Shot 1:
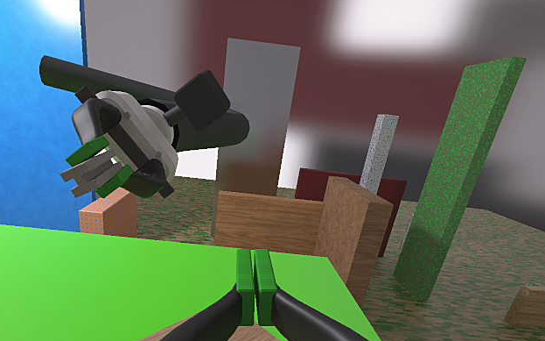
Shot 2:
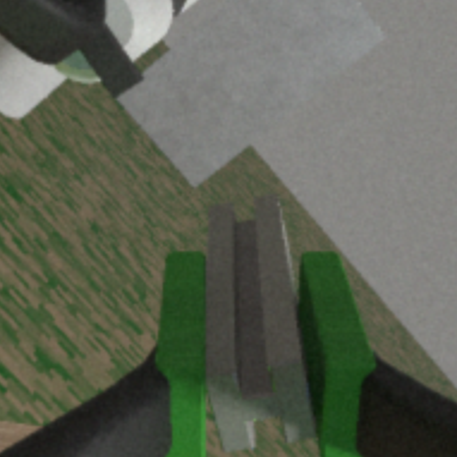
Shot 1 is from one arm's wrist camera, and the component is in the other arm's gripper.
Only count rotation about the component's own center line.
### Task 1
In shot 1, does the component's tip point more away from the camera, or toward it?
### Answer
Toward
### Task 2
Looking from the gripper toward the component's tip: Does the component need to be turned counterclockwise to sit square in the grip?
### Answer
No
